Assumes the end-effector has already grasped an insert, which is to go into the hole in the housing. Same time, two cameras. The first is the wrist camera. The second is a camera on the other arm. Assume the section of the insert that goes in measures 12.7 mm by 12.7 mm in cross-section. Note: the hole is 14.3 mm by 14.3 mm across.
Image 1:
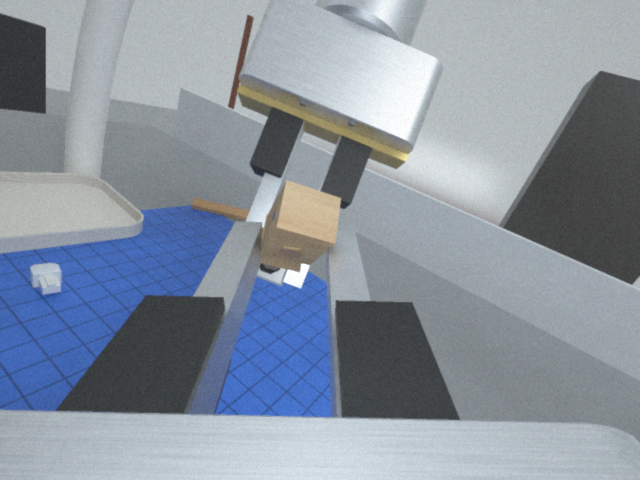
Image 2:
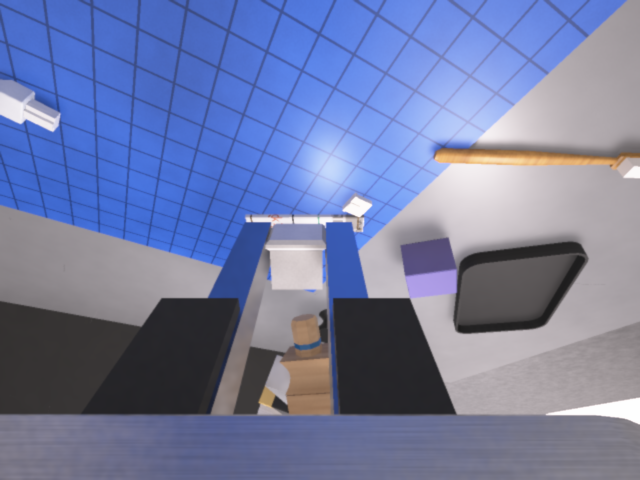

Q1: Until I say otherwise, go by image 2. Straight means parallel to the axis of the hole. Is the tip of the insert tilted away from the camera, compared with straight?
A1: Yes

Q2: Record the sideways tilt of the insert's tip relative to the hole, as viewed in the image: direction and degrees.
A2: Left, 8.3°

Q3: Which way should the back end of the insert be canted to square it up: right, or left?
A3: It should be canted left.

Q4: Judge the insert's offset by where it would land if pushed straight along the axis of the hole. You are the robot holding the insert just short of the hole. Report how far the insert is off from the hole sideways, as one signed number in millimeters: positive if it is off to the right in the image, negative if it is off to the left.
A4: +2 mm

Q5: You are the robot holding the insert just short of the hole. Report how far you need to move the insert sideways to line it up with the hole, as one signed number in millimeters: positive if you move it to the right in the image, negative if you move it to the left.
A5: -2 mm

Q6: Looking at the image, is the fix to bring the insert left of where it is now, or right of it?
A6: The fix is to bring it left.
